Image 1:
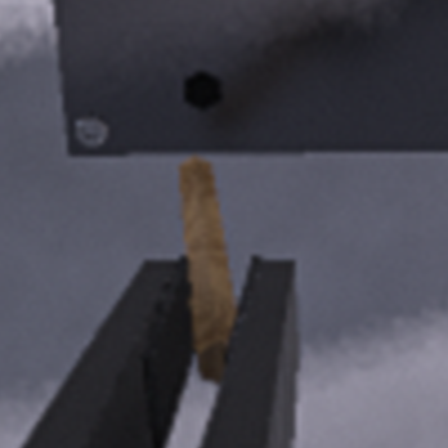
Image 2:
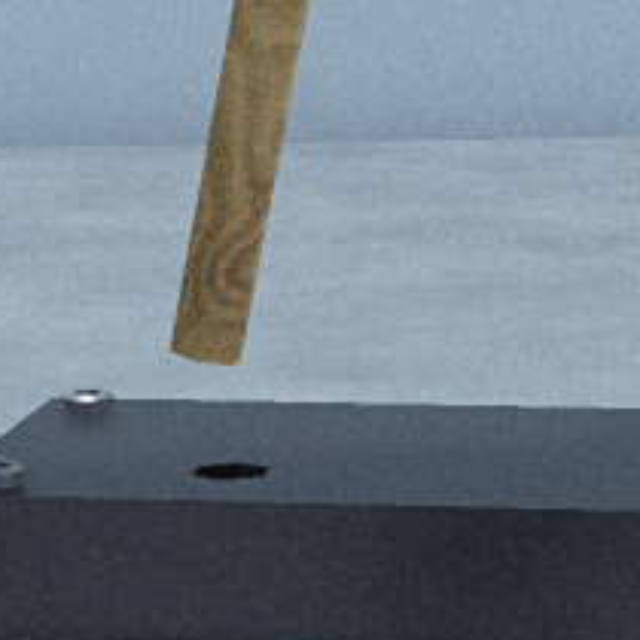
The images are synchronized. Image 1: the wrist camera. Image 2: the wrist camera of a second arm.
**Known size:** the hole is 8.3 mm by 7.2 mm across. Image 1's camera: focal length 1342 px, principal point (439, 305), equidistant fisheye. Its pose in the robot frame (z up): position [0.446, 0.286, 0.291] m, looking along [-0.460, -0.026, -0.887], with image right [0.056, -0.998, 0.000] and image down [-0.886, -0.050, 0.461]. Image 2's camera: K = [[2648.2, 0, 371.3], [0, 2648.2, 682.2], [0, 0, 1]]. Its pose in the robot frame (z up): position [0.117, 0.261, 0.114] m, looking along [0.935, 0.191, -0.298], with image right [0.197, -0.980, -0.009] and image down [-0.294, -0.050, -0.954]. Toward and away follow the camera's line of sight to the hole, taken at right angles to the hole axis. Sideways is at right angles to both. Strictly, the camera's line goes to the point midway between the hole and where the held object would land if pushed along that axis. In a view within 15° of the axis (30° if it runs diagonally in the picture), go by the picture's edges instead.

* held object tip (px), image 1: (195, 173)
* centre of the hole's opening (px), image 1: (202, 91)
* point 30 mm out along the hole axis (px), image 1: (173, 148)
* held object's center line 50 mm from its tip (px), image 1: (211, 292)
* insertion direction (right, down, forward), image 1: [0.00, -0.46, 0.89]
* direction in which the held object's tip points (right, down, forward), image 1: [-0.21, -0.43, 0.88]
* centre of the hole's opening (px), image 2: (230, 471)
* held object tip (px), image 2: (205, 355)
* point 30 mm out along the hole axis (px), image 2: (222, 164)
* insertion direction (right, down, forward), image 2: [0.01, 0.95, 0.30]
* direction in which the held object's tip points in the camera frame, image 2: [-0.20, 0.93, 0.30]
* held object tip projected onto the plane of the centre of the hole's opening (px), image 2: (209, 496)
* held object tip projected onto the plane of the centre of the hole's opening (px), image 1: (207, 147)
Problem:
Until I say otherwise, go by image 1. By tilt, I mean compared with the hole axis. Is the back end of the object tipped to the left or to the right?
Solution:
right
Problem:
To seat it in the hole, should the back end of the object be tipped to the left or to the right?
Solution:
left
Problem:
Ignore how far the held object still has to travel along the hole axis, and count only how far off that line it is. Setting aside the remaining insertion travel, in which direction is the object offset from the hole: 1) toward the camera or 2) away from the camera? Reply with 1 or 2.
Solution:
2
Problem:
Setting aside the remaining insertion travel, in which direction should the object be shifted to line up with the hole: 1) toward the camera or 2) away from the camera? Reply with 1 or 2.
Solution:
1
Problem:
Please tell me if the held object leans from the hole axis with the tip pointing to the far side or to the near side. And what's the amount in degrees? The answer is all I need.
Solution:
far side, 6.8°
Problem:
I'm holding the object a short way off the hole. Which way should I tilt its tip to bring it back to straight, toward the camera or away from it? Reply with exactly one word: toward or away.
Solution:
toward
